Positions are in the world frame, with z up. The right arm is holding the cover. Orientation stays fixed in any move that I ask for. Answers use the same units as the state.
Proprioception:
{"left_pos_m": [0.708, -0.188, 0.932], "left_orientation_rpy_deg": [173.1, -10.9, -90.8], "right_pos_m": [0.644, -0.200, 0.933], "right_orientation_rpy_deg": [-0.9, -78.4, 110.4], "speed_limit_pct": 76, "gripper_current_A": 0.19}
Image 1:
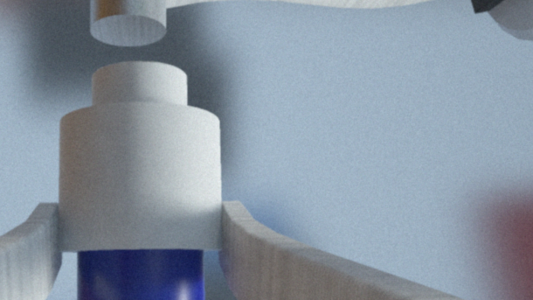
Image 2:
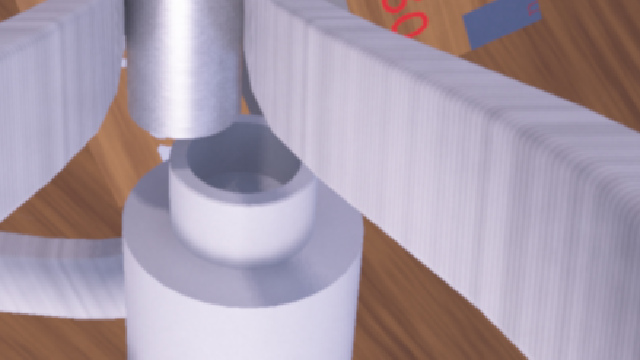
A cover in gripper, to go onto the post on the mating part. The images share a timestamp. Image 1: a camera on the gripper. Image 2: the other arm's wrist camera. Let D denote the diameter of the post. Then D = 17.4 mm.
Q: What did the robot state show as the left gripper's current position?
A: [0.708, -0.188, 0.932]
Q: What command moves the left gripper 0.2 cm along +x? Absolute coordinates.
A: [0.710, -0.188, 0.932]
